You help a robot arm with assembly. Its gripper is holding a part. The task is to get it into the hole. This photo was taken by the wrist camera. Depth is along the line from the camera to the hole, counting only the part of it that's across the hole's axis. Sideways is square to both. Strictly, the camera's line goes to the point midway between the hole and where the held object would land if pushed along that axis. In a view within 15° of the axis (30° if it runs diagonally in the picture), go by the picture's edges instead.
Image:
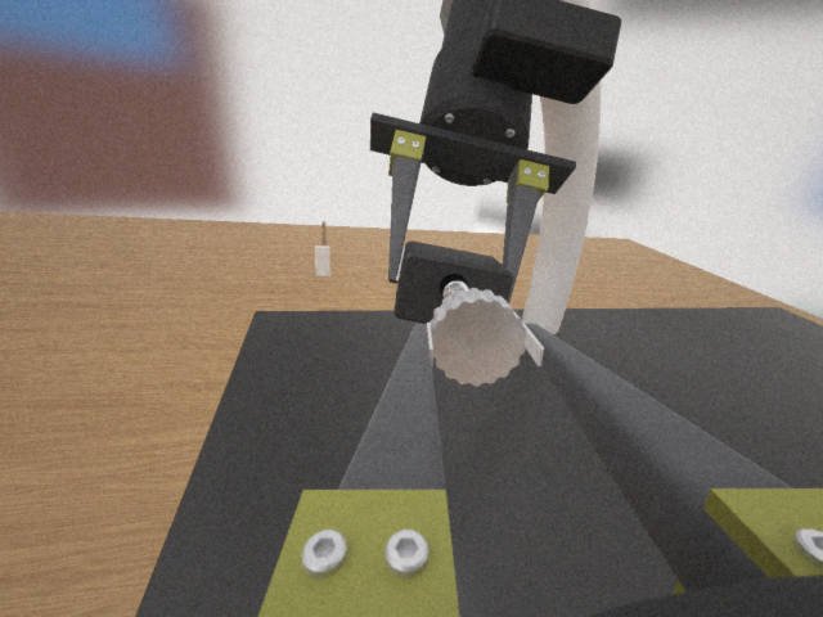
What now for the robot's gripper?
It's lined up and straight, so push it straight in.
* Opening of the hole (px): (453, 287)
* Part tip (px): (456, 293)
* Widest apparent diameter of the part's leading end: 26 px
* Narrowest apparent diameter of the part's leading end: 25 px
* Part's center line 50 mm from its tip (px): (477, 341)
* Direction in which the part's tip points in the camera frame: [-0.01, -0.33, 0.94]
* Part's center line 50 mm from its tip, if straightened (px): (476, 341)
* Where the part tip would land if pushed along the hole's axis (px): (454, 288)
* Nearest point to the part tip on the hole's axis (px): (455, 292)
